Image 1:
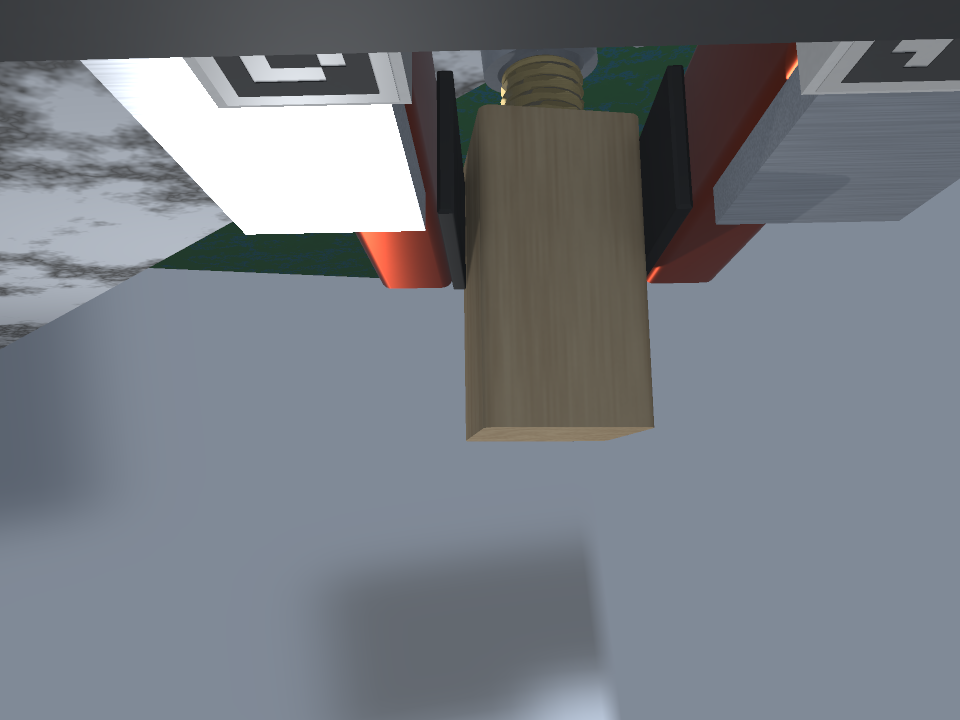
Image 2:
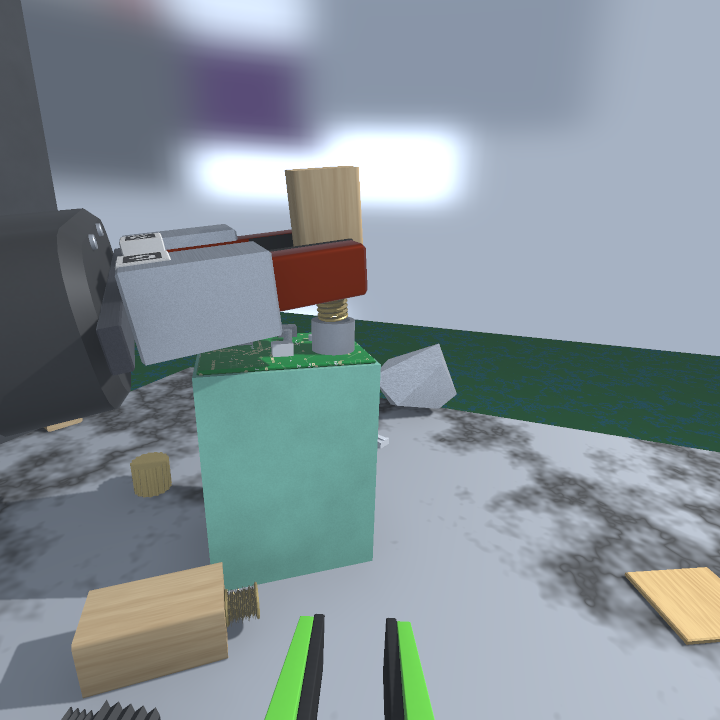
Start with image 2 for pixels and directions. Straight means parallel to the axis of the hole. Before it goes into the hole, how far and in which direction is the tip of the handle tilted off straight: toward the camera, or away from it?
9° away from the camera
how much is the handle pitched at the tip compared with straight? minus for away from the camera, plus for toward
-9°
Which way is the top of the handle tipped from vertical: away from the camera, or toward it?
toward
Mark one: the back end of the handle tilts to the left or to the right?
left
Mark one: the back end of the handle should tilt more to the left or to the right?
right
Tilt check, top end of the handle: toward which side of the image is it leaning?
Left
